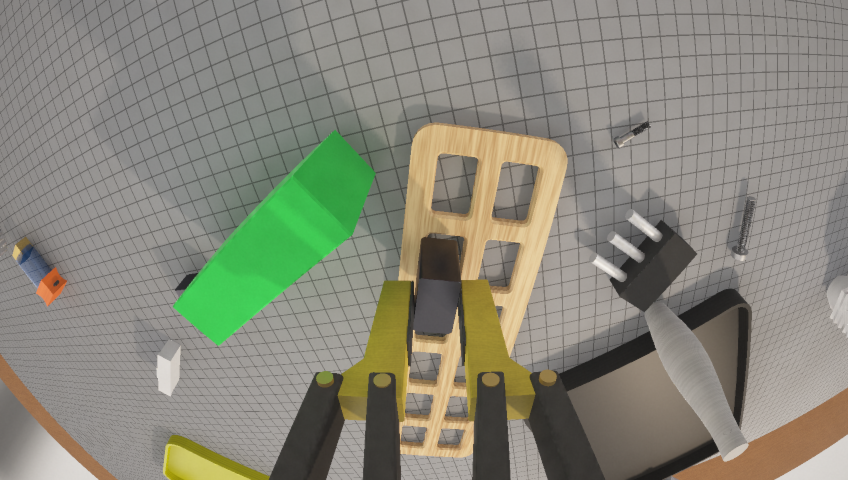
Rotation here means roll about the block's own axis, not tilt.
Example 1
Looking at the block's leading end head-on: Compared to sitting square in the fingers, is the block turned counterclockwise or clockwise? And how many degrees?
8 deg counterclockwise
